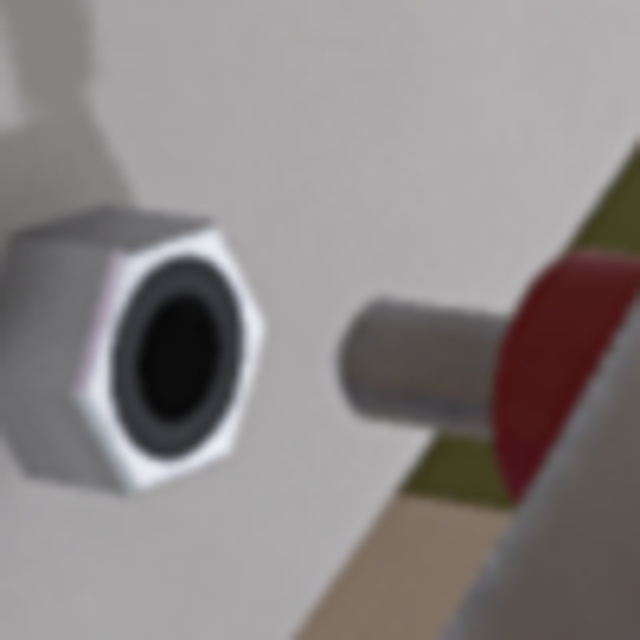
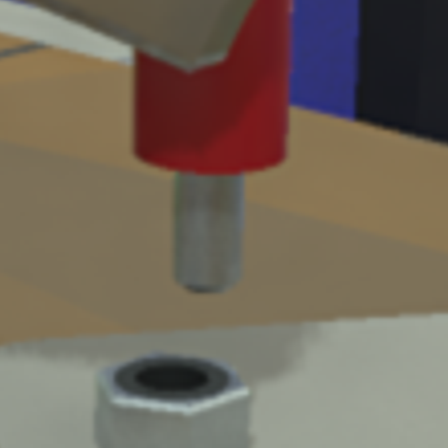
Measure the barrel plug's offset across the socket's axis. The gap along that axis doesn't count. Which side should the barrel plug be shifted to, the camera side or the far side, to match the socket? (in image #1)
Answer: The camera side, 2.4 mm.

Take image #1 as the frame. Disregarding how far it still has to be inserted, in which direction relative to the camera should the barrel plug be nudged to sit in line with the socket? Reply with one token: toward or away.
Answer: toward

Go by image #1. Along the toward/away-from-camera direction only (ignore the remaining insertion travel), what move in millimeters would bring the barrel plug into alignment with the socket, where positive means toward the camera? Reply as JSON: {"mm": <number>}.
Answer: {"mm": 2.4}

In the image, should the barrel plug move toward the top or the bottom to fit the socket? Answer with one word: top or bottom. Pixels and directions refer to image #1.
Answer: bottom

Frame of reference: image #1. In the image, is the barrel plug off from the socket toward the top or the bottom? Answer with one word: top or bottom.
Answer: top

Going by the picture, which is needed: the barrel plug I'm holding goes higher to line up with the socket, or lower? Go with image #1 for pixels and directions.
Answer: lower
